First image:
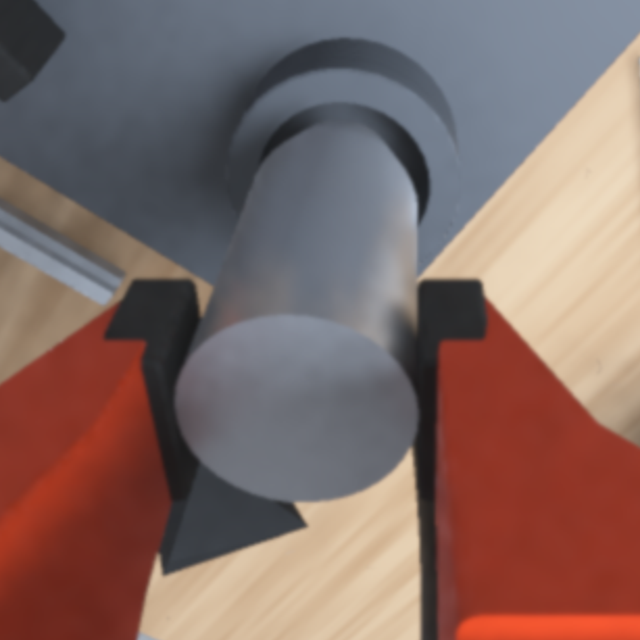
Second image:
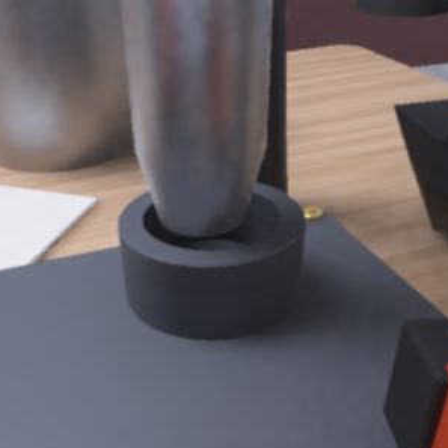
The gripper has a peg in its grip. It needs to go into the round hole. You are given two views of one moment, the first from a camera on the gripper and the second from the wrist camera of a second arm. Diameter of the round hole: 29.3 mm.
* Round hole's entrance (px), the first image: [344, 187]
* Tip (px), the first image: [341, 170]
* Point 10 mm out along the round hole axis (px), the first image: [339, 213]
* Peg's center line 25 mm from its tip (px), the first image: [328, 241]
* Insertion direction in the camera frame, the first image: [0.00, -0.56, 0.83]
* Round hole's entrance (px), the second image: [211, 216]
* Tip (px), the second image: [202, 216]
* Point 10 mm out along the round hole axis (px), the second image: [210, 170]
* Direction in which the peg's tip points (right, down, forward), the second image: [0.04, 0.76, 0.64]
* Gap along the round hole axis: 1.7 mm
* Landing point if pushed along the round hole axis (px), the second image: [202, 223]
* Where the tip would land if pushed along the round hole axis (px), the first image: [341, 166]

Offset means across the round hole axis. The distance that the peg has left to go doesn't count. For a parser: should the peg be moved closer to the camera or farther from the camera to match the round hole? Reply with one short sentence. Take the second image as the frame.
It should be moved farther from the camera.

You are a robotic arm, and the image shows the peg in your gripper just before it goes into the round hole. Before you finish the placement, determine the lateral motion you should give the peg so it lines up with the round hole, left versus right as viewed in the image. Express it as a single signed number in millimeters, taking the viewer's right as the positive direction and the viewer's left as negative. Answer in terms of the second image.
+1.8 mm

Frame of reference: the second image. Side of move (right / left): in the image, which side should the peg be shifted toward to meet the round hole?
Right

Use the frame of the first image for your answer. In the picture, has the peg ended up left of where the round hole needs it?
Yes

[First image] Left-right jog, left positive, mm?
-1.0 mm
